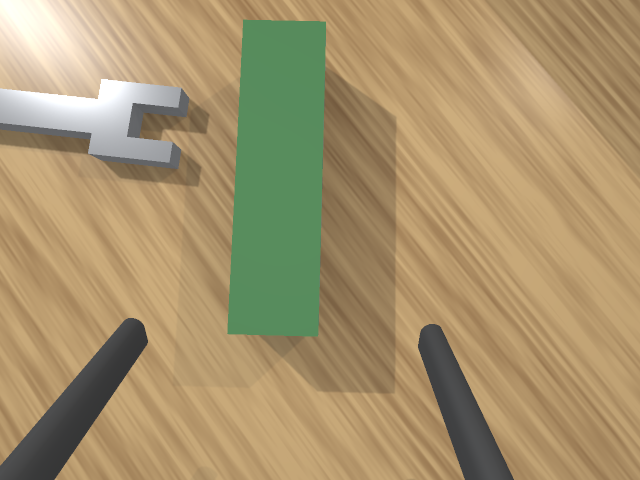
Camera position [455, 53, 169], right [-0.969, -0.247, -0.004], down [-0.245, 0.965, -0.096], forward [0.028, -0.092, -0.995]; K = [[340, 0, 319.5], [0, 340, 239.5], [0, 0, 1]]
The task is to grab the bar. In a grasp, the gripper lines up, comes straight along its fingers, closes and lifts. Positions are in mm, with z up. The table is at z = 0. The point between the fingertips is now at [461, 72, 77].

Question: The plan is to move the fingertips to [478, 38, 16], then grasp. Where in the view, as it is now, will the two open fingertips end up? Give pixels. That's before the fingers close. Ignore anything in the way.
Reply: [202, 226] and [360, 229]

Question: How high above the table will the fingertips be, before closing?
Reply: 16 mm

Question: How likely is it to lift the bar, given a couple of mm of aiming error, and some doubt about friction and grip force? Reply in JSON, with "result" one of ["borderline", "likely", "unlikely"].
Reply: {"result": "likely"}
